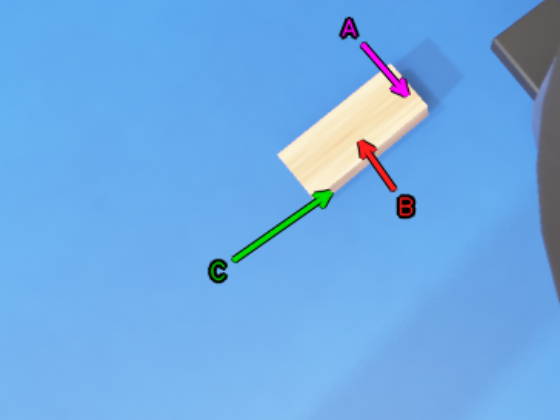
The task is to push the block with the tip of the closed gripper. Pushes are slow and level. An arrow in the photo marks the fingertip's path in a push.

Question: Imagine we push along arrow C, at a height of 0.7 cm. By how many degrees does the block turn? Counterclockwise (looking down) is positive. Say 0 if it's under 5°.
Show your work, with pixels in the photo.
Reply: The push goes from (234, 259) to (329, 193).
In the photo, it goes mostly right.
The center of mass is at (355, 134).
The push's line passes below the center of mass.
Pushing right, below the center of mass, turns it counterclockwise.
Answer: 8
